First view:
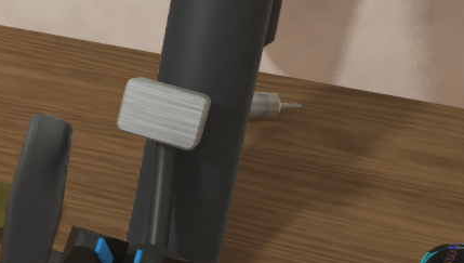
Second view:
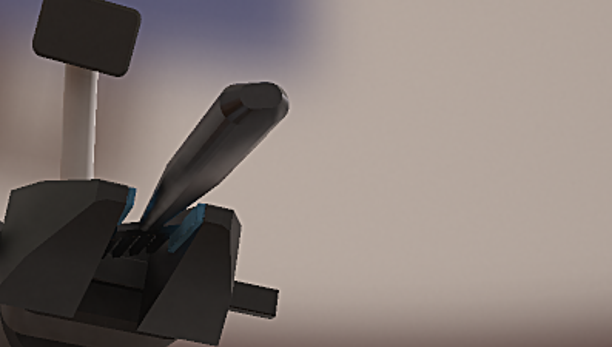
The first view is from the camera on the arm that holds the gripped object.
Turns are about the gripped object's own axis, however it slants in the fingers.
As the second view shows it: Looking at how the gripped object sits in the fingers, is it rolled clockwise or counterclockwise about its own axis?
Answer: Counterclockwise
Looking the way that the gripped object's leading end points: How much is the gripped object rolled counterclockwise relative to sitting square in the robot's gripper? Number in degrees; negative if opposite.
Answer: -19
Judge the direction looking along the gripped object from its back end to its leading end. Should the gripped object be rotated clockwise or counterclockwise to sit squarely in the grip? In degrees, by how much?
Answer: 19° counterclockwise
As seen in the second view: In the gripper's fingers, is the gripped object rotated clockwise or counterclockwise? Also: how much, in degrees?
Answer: 19° counterclockwise
